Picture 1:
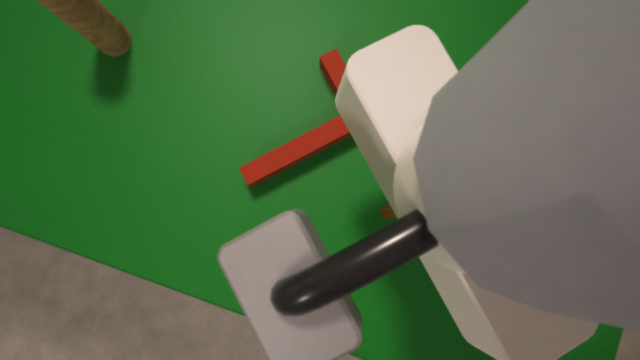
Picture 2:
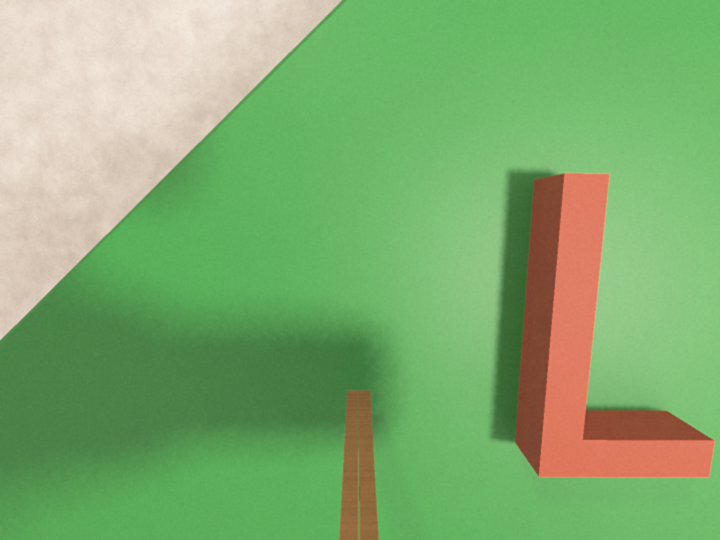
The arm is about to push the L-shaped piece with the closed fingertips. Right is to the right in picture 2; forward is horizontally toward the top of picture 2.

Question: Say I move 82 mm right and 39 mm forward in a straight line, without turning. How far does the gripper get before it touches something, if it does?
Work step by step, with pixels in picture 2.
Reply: Path of the gripper's tip: [358, 402] to [589, 298]
Height above the table: 11 mm to 11 mm
After 67 mm, a finger hits the L-shaped piece at [549, 351].
Answer: About 67 mm
